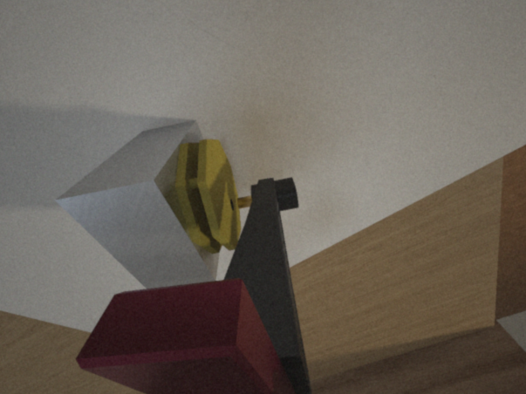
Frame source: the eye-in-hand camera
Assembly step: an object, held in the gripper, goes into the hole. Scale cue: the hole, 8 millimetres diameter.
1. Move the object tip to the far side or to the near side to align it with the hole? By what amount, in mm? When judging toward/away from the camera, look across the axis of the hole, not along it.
Can't tell exactly from this view: probably between 5 mm to the near side and 8 mm to the far side. I'd look again from closer, or from another side.
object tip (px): x=238, y=203
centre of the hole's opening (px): x=232, y=204
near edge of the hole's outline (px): x=230, y=205
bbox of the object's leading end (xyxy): [237, 198, 239, 208]
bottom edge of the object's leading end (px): x=239, y=208
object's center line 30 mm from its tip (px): x=282, y=194
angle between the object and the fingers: 94°
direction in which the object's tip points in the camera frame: [-0.98, 0.20, 0.02]
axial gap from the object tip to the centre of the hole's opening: 4 mm
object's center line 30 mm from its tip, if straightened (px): x=282, y=194
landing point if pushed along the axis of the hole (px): x=232, y=204
